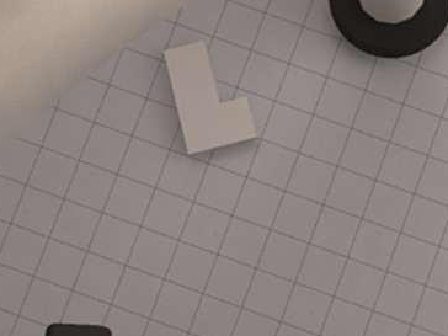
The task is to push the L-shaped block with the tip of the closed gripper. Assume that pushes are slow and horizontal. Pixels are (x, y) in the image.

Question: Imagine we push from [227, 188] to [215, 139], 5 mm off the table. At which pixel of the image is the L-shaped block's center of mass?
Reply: [205, 103]

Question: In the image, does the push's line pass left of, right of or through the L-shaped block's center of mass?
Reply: Through it

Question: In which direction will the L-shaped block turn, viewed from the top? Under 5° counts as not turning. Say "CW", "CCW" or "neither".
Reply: neither
